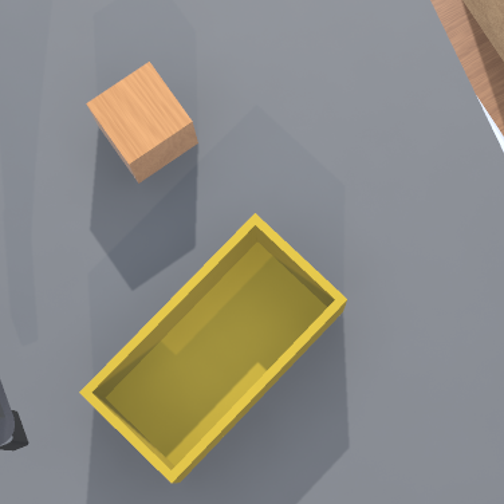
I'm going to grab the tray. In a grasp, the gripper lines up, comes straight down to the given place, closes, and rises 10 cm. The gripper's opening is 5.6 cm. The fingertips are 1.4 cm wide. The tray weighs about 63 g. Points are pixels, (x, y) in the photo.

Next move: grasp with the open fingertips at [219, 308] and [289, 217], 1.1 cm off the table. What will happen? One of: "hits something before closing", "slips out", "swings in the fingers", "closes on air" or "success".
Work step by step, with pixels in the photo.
Way in: clear.
The fingers overlap it by 3.0 cm from their tips.
Width at the pads: 0.4 cm
Once gripped, the pads press on it head-on.
Weight: about 63 g
Center of mass: [217, 351], 5.8 cm horizontally from the middle of where it's gripped
The pads can hold that.
Answer: success
